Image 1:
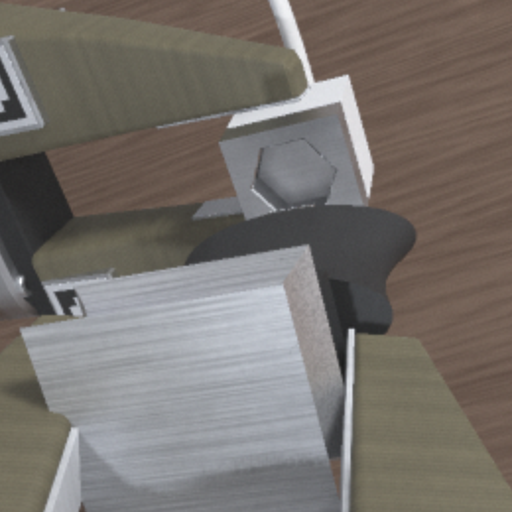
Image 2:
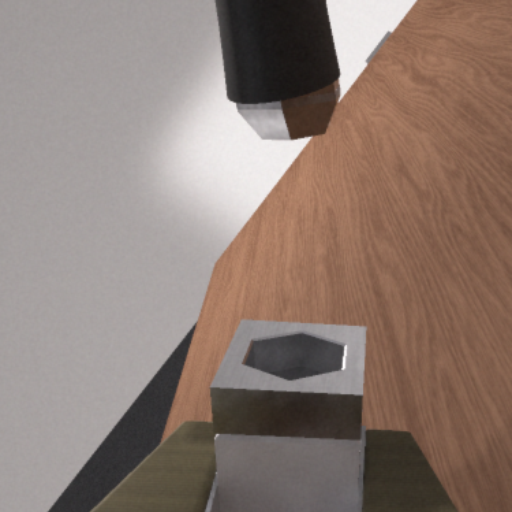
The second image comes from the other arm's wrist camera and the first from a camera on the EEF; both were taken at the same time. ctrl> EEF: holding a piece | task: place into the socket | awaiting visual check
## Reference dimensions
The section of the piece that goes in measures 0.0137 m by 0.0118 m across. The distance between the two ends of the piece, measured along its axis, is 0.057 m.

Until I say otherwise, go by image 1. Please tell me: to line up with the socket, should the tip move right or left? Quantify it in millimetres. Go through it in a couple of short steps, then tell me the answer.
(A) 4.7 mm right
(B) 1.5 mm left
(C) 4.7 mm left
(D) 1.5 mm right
Tip at (305, 240), socket at (293, 179)
Gap along the axis ≈ 28.0 mm
Pushed straight in, it lands at (325, 169)
Its miss has a component of 27.2 px right
Scale that way ≈ 5.8 px/mm
Offset = 27.2 / 5.8 = 4.7 mm
Final answer: C
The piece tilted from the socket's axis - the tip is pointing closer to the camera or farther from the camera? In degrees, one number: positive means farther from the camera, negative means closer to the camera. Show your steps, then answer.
If it were straight, the piece would be seen about 27° from end-on
It's seen about 21° from end-on
Its rear end leans 27 - 21 = 6° closer to the camera, so its tip points farther from the camera
Final answer: 6
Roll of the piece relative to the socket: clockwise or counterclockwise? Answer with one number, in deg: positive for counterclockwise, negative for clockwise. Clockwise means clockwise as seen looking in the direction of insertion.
-1
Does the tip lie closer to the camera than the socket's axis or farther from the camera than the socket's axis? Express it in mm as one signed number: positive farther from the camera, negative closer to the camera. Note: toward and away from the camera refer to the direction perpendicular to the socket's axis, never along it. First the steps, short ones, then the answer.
Image 1: tip at (305, 240), socket at (293, 179)
Image 2: tip at (296, 133), socket at (296, 353)
Let g be the gap along the axis, d the offset away from image 1's camera, and s the offset to the right in image 1
s ≈ 4.7 mm
In image 1 it looks 7.8 mm out along the axis: 0.4 g + 0.92 d - 0.03 s = 7.8
In image 2 it looks 27.7 mm out along the axis: 0.89 g - 0.28 d + 0.35 s = 27.7
Solving: g = 28.1 mm, d = -3.6 mm
Final answer: -3.6
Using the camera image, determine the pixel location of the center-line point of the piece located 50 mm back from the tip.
(205, 393)
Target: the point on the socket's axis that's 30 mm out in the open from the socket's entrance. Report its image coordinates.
(266, 257)
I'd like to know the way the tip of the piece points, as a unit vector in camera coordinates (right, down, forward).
[0.13, -0.35, 0.93]
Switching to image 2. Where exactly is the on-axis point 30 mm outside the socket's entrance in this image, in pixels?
(294, 122)
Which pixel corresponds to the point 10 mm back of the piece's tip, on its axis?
(281, 43)
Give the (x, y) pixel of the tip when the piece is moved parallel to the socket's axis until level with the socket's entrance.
(297, 335)
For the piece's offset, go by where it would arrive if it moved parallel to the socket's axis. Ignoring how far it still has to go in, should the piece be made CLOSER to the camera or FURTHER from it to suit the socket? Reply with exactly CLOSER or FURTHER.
CLOSER
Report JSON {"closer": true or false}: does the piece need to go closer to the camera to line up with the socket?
{"closer": true}
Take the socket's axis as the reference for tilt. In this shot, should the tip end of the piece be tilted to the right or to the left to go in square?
It should be tilted to the left.
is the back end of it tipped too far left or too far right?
left
